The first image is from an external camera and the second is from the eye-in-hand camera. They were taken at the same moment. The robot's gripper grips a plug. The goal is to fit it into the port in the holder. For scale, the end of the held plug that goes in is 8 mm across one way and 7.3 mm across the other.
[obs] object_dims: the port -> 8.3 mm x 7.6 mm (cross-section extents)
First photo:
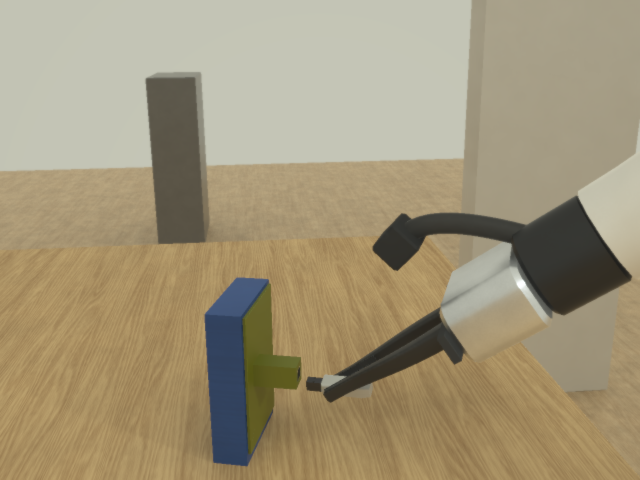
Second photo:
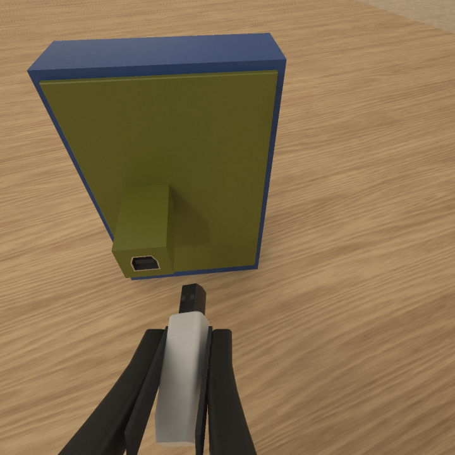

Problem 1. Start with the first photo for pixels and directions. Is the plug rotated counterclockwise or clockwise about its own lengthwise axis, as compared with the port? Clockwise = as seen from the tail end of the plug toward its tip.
counterclockwise
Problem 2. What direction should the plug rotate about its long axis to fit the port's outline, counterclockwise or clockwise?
clockwise
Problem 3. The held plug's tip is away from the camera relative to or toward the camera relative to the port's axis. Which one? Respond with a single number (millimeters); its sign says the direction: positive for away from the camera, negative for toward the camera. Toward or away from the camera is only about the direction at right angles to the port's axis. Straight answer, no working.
+20.4
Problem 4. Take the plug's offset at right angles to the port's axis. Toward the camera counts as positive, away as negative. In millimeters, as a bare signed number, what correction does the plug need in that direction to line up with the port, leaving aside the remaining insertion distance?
20.4
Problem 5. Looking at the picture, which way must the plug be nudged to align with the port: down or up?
Up
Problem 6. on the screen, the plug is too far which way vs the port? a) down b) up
a
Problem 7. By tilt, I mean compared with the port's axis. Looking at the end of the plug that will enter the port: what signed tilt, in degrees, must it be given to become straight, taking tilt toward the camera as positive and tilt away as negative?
7°
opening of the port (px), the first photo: (298, 373)
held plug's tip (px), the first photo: (307, 382)
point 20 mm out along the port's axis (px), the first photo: (326, 375)
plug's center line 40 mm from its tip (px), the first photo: (361, 387)
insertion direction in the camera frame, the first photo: [-0.98, -0.04, 0.18]
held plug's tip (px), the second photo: (193, 288)
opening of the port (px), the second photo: (144, 263)
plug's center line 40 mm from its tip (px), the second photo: (180, 412)
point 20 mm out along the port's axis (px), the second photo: (138, 319)
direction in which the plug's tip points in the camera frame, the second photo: [0.01, -0.73, 0.69]
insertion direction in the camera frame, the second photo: [-0.10, -0.75, 0.65]
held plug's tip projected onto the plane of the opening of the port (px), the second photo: (192, 281)
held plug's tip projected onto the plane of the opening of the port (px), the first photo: (303, 382)
